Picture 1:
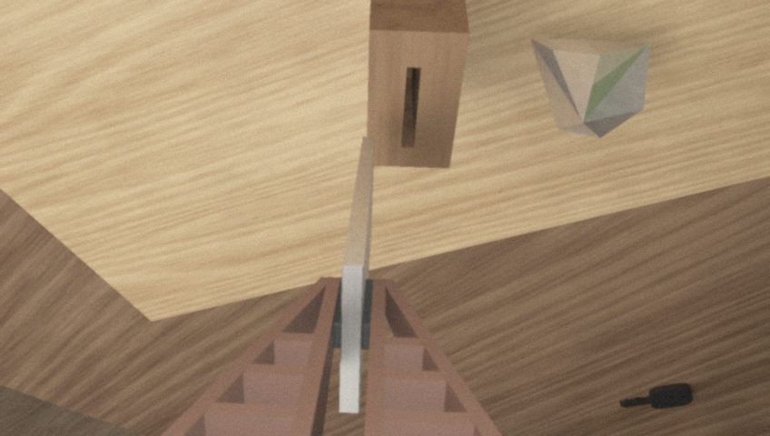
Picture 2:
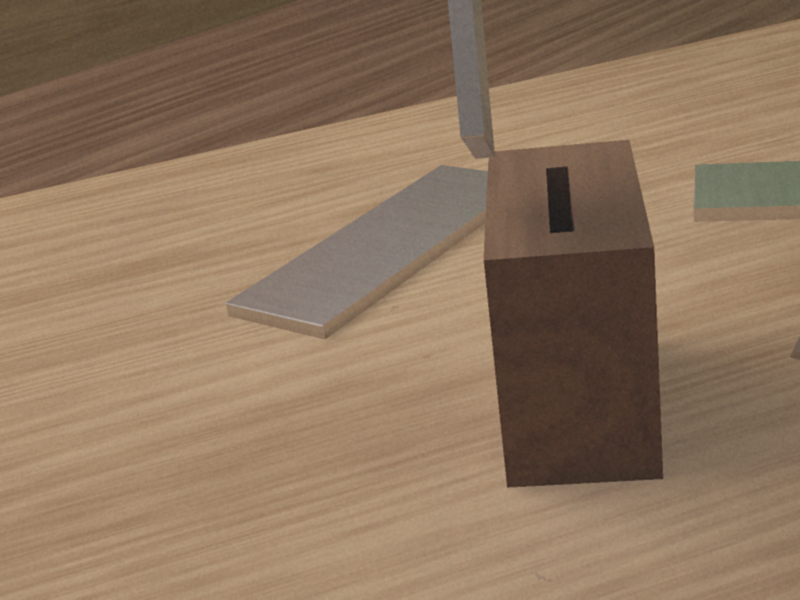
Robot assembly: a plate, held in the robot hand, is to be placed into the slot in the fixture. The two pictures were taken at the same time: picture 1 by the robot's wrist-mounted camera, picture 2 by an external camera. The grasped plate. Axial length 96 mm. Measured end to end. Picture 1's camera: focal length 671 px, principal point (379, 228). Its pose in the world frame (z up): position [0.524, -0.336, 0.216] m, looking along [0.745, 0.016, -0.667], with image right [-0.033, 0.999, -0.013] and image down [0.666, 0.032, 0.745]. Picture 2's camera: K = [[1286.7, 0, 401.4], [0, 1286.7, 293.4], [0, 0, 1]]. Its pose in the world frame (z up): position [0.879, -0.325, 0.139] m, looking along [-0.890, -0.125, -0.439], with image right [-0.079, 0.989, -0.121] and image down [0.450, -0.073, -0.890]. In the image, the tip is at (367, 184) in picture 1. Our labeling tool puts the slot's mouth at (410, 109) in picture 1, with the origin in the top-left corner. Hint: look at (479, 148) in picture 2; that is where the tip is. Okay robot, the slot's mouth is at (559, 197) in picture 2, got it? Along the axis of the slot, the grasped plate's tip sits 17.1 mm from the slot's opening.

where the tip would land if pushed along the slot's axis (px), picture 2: (488, 240)
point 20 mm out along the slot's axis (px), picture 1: (411, 152)

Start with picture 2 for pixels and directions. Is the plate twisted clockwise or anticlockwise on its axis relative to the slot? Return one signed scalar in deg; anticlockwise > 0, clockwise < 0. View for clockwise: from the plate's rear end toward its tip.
0.0
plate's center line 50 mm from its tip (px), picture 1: (361, 245)

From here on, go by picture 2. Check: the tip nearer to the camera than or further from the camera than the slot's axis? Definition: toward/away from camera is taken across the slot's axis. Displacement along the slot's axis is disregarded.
nearer

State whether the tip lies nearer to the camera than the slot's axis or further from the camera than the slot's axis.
nearer
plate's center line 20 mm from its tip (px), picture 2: (468, 31)
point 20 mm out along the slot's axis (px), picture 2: (551, 94)

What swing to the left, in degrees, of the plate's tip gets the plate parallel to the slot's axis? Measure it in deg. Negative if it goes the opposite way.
0.3
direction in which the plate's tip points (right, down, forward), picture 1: [0.01, -0.36, 0.93]
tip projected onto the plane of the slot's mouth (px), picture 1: (368, 148)

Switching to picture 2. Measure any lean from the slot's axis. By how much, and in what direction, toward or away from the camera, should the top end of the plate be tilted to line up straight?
27.0° toward the camera

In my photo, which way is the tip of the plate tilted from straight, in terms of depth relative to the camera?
Toward the camera
